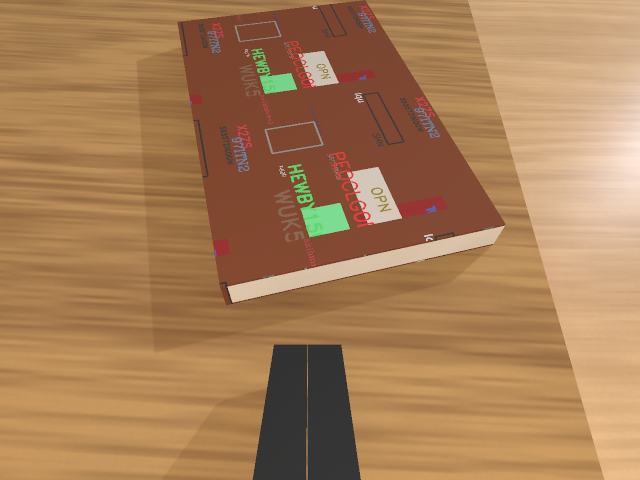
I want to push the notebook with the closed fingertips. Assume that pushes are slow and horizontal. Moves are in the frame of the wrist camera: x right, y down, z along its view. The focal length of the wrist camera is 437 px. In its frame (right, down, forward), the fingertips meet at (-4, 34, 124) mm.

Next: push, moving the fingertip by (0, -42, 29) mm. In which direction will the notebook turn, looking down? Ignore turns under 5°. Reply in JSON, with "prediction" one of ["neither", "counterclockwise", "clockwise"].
{"prediction": "neither"}

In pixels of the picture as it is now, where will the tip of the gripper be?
(309, 216)

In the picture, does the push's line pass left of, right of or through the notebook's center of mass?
Through it
